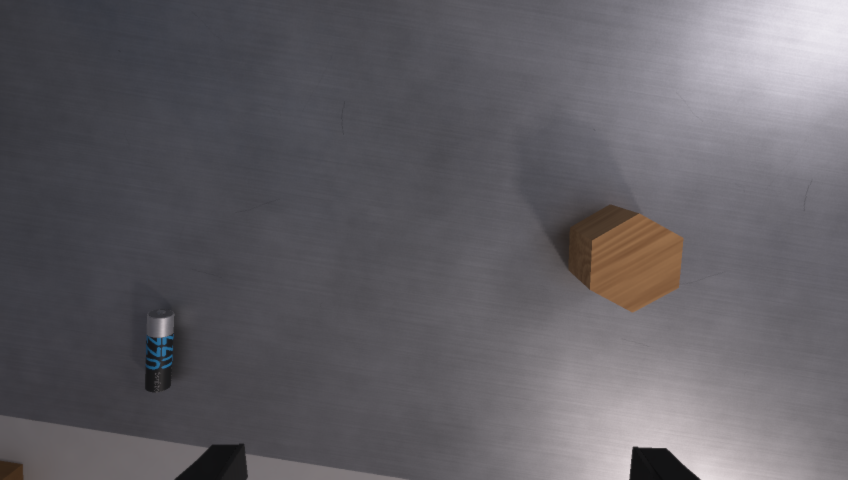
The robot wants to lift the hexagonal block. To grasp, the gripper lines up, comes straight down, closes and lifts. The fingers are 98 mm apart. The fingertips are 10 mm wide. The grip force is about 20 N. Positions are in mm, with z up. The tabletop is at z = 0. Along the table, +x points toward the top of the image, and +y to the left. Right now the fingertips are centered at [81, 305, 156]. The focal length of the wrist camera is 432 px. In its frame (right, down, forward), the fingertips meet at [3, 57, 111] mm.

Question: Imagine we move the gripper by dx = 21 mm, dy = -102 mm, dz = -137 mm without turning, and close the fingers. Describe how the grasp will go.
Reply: It's held firmly, and lifts cleanly.
